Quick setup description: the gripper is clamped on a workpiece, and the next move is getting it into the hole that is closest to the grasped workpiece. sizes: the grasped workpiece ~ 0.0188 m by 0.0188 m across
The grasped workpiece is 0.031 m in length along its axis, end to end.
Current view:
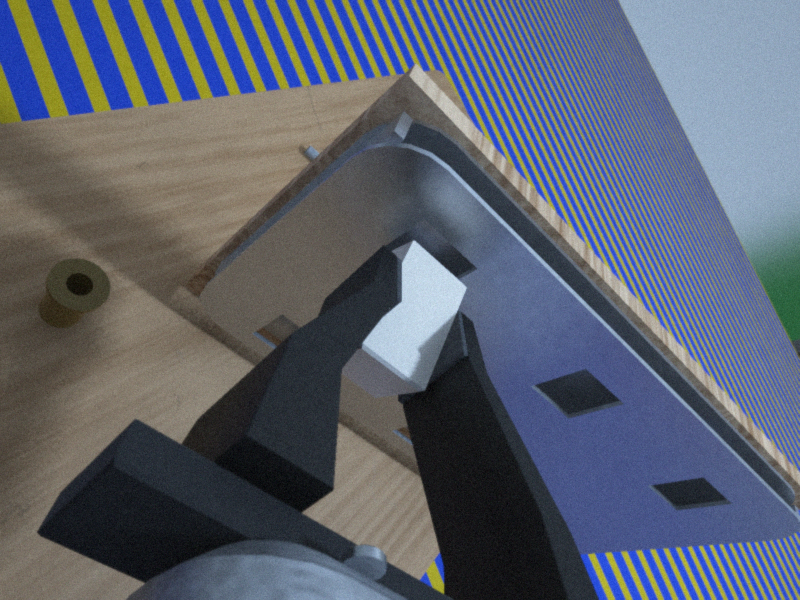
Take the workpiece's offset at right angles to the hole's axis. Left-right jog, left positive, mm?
-0.8 mm
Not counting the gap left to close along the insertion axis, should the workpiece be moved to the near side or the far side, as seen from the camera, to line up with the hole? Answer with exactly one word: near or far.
far
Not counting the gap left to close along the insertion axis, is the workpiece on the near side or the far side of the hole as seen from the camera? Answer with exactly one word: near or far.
near
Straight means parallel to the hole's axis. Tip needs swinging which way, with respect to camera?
Away from the camera.
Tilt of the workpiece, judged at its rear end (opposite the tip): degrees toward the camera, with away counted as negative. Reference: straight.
-9°
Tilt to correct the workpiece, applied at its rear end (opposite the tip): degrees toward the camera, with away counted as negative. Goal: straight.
9°
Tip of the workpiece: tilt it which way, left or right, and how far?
6° to the left
